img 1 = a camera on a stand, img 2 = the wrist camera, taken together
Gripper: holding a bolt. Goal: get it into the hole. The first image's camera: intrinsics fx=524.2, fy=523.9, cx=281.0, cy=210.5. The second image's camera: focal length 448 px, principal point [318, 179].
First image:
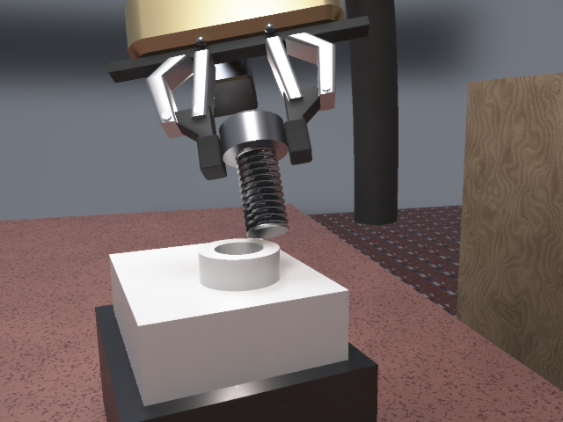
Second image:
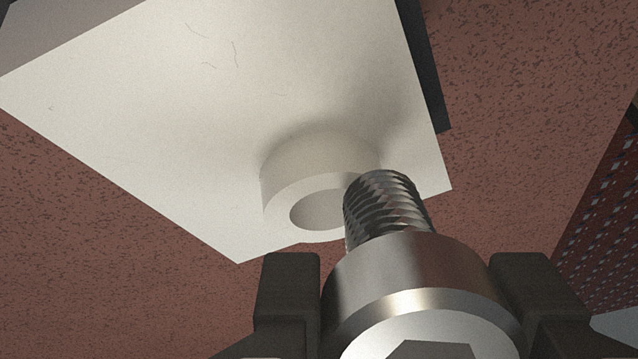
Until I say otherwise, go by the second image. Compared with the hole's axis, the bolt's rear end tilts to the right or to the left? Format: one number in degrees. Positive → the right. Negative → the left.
-3
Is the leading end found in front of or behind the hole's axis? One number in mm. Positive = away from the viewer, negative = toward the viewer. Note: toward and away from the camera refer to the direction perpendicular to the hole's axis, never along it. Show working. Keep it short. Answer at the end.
The second image: leading end at [380, 202], hole at [327, 211]
The first image: leading end at [268, 232], hole at [238, 248]
Let g be the gap along the axis, d the offset away from the second image's camera, and s the offset to the right in the second image
s ≈ 14.0 mm
In the second image it looks 0.5 mm out along the axis: 0.86 g + 0.52 d - 0.03 s = 0.5
In the first image it looks 6.4 mm out along the axis: 0.97 g - 0.25 d + 0.03 s = 6.4
Solving: g = 4.6 mm, d = -5.9 mm
So: -5.9
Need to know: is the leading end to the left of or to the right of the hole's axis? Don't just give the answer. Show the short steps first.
Leading end at [380, 202], hole at [327, 211]
Gap along the axis ≈ 4.7 mm
Pushed straight in, it lands at [375, 187]
Its miss has a component of 52.5 px to the right
Scale that way ≈ 3.74 px/mm
Offset = 52.5 / 3.74 = 14.0 mm
So: right
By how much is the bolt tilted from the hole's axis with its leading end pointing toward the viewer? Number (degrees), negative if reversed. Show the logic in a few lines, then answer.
If it were straight, the bolt would be seen about 59° from end-on
It's seen about 29° from end-on
Its rear end leans 59 - 29 = 30° toward the viewer, so its leading end points away from the viewer
So: -30
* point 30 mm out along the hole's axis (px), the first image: [236, 179]
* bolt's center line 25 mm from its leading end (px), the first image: [260, 181]
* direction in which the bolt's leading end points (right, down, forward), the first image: [0.16, 0.94, -0.31]
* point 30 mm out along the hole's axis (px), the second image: [349, 318]
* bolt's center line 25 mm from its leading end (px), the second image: [395, 260]
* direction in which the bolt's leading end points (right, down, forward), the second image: [0.00, -0.43, 0.90]
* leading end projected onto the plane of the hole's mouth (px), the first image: [268, 242]
